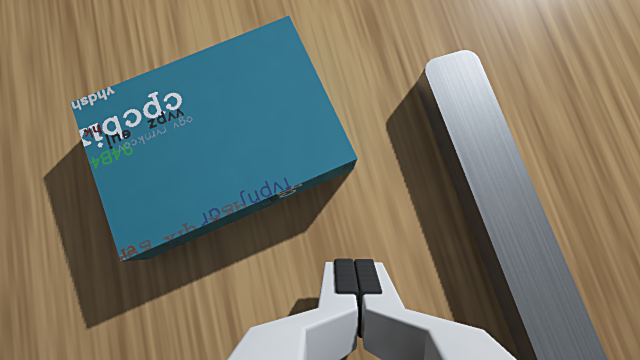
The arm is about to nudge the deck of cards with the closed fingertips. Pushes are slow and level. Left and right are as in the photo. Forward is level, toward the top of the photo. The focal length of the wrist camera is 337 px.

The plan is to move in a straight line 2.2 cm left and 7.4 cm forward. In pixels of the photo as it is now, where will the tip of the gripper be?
(291, 77)

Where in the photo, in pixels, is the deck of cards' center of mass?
(218, 137)

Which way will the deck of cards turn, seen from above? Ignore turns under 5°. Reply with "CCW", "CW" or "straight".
CCW

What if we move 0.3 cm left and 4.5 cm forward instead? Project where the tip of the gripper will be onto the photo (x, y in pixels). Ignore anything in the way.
(342, 150)
